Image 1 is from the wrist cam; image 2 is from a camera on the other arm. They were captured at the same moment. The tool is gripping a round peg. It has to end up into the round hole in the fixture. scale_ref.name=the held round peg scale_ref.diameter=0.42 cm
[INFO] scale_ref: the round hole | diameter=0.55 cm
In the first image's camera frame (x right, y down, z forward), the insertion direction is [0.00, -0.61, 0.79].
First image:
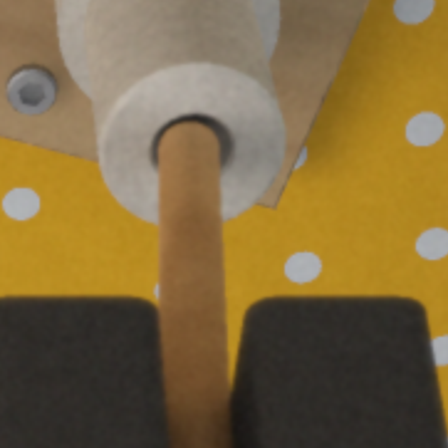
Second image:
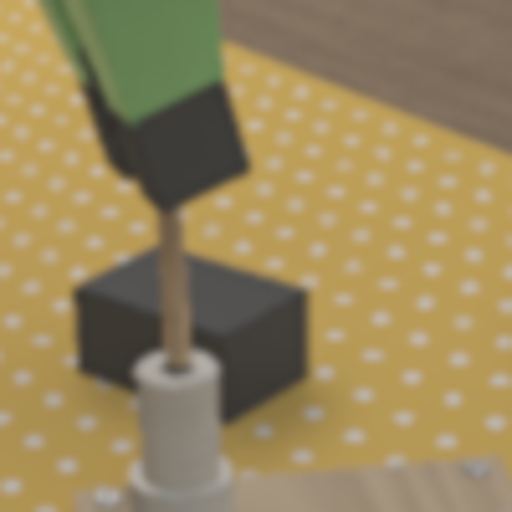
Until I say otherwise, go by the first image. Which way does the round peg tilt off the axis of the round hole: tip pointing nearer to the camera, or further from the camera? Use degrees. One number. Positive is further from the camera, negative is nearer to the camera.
1
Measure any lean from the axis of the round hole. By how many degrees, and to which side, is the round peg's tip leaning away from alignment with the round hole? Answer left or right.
4 degrees, right
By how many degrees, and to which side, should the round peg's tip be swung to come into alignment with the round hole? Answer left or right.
4 degrees, left
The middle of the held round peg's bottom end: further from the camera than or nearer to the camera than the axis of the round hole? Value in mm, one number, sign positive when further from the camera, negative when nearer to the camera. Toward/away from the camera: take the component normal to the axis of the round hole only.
-0.6
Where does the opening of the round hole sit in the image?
(192,151)
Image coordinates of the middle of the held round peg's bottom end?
(188,146)
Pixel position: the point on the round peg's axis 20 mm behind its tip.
(192,299)
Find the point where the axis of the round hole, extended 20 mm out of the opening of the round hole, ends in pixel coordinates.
(221,306)
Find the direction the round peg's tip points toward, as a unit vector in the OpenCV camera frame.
[0.08, -0.60, 0.79]
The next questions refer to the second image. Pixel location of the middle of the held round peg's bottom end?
(178,364)
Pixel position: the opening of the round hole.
(176,367)
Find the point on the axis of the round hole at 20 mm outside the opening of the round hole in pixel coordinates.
(172,254)
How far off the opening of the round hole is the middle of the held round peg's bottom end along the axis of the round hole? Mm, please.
0.3 mm
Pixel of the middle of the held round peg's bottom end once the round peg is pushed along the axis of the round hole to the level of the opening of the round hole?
(178,365)
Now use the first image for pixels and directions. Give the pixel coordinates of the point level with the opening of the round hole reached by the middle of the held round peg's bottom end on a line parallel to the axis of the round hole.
(188,144)
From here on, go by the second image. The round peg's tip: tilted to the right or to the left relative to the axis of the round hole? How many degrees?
1° right
